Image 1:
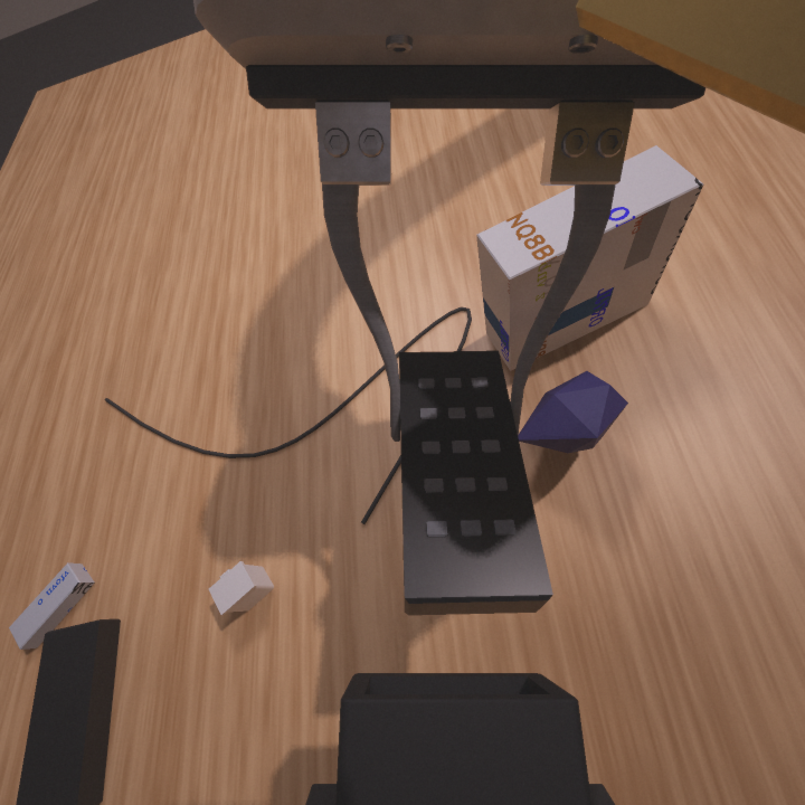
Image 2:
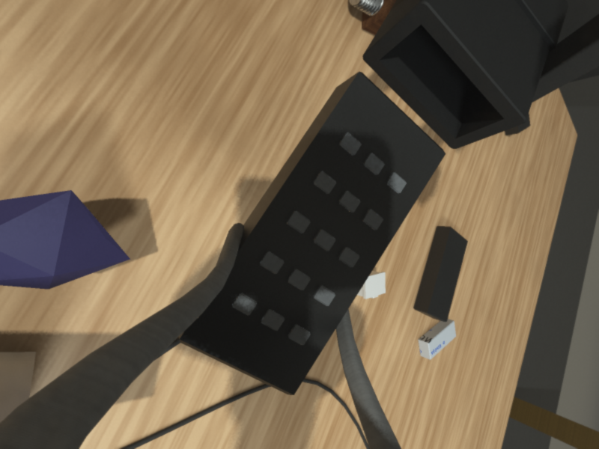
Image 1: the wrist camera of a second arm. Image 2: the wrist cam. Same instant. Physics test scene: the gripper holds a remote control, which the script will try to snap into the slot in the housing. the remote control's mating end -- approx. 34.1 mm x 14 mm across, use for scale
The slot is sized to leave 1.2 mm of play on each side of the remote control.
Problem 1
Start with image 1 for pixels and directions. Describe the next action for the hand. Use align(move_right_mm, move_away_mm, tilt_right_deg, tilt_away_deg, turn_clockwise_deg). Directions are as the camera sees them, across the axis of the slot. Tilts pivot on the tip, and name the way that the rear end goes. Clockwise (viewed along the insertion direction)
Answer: align(-5.9, -7.0, 3, -15, 0)
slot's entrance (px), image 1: [452, 684]
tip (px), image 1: [475, 608]
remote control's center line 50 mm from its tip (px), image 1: [455, 434]
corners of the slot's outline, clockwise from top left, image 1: [370, 676], [527, 676], [550, 694], [364, 694]
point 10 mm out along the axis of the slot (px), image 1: [450, 631]
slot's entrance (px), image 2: [440, 89]
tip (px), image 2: [392, 117]
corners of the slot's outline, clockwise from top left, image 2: [379, 60], [421, 24], [504, 118], [455, 138]
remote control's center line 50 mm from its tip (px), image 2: [296, 263]
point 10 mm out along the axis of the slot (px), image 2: [429, 113]
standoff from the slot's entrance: 14 mm
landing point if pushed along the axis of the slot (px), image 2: [409, 83]
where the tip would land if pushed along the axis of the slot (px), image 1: [479, 678]

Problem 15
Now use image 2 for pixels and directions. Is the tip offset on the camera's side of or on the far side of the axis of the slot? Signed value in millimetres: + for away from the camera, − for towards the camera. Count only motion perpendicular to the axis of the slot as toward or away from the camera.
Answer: 2

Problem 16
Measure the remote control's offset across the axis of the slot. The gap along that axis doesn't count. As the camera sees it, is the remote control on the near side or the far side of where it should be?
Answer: the far side
